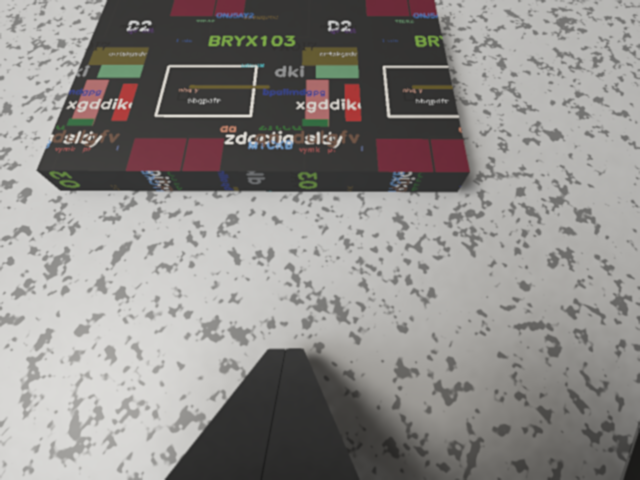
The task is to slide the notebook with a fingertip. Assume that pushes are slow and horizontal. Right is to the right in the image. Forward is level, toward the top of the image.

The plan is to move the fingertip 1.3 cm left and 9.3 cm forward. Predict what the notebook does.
It slides along with almost no turn.

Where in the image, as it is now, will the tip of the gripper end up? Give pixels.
(263, 110)

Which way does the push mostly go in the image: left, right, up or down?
up

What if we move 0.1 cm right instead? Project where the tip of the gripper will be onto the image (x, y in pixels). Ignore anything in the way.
(290, 353)
